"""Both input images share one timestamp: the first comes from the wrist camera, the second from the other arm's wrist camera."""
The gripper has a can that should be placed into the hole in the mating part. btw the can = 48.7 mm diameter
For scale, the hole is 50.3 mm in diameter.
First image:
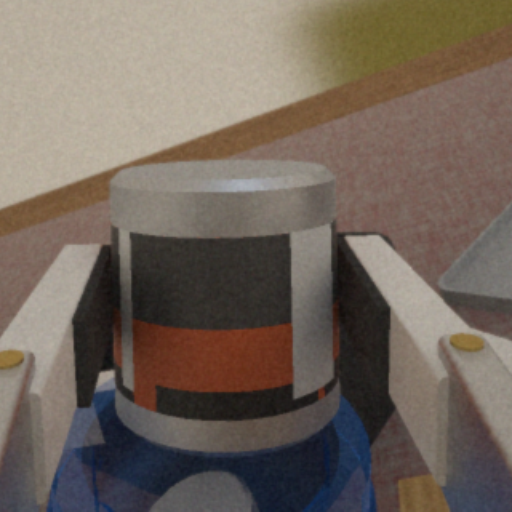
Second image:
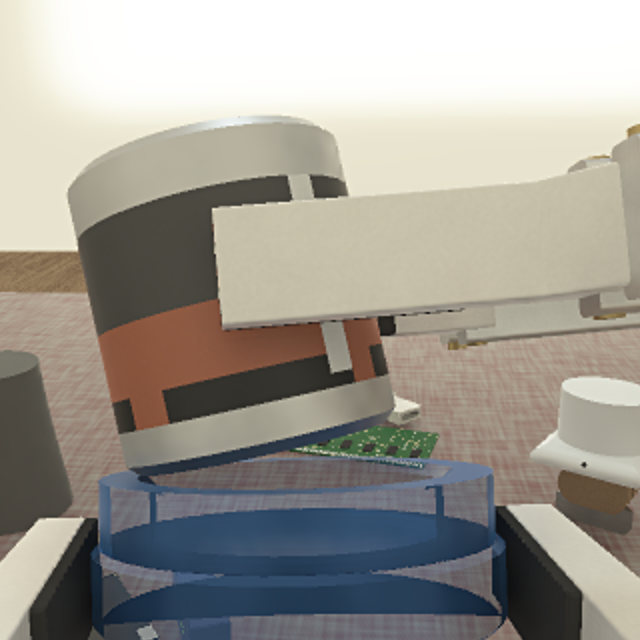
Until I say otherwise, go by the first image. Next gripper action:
Swing the can's rear end 11° toward the viewer, pivoting on its leading end. Shift the can 0.0038 m to the left and 0.0052 m toward the viewer. Then guide it straight in.
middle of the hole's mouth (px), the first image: (210, 438)
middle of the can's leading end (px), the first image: (227, 404)
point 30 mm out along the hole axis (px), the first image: (207, 309)
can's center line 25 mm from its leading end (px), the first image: (225, 291)
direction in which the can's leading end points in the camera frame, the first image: [0.02, 1.00, 0.02]
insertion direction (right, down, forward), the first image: [0.02, 0.98, 0.21]
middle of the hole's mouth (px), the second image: (295, 471)
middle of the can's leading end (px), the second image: (263, 446)
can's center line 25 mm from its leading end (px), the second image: (233, 309)
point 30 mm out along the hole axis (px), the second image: (290, 299)
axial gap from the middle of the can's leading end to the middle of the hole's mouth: 0.0044 m
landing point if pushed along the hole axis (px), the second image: (264, 470)
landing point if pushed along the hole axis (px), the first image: (227, 421)
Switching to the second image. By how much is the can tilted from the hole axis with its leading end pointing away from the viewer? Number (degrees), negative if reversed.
1
